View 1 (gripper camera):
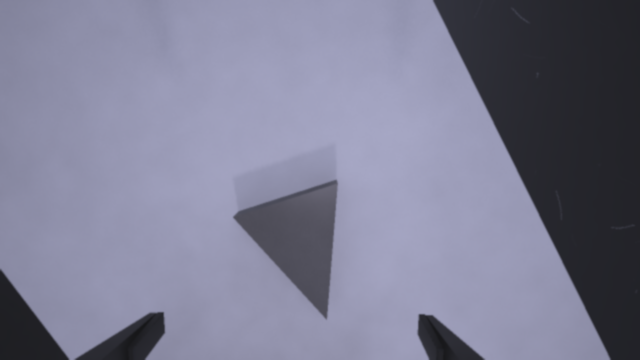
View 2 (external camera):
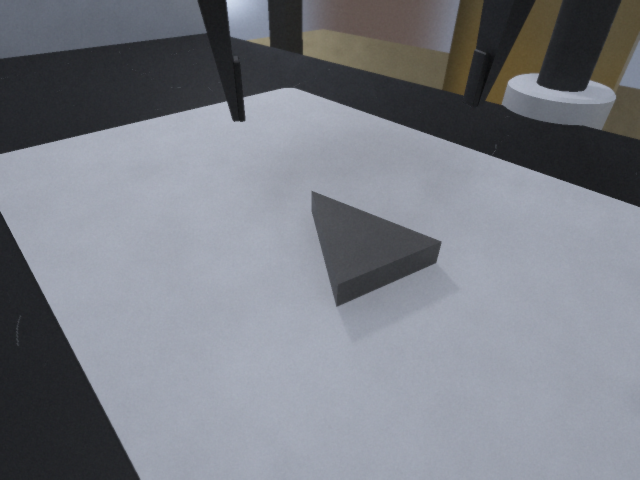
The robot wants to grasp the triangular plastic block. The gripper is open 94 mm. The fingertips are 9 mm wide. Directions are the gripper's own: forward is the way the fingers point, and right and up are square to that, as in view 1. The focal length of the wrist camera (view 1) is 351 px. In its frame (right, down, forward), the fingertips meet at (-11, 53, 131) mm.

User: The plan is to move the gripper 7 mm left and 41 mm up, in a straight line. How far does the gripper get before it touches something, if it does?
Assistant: All the way

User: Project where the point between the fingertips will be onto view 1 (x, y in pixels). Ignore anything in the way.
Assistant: (270, 214)

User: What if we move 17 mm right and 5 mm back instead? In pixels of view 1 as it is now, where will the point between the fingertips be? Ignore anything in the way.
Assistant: (336, 331)
